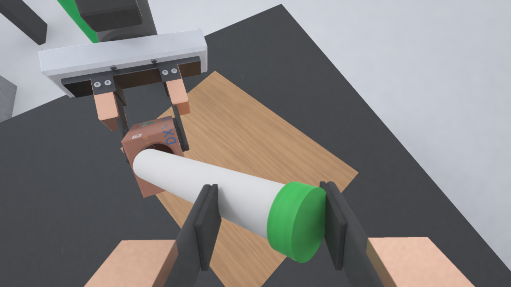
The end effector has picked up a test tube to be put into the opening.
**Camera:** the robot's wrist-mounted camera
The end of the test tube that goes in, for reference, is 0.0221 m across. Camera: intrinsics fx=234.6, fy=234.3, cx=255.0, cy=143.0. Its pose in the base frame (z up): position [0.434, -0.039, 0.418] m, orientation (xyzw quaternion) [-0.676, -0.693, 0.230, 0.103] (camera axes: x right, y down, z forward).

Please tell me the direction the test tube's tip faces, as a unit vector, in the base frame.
[-0.35, -0.85, -0.40]
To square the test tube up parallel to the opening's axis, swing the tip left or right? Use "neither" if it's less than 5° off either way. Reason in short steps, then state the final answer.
Tip at (148, 163)
50 mm back along its center line: (187, 178)
If it were straight, that would be at (142, 194)
The difference has a component of 42.4 px right
At about 1.93 px/mm, that's 42.4 / 1.93 = 22.0 mm
Its back end leans asin(22.0 / 50) = 26° that way, so its tip points left
=> right
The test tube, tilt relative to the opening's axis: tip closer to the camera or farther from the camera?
farther
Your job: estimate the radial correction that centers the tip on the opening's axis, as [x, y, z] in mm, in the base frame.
[-1.1, 5.1, -3.0]
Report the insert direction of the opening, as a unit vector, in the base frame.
[-0.60, -0.50, -0.62]
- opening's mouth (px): (158, 159)
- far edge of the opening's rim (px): (156, 175)
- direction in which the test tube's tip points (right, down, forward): [-0.74, -0.11, 0.66]
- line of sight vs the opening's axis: 18°
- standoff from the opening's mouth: 9.9 mm
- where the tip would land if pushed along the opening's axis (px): (149, 159)
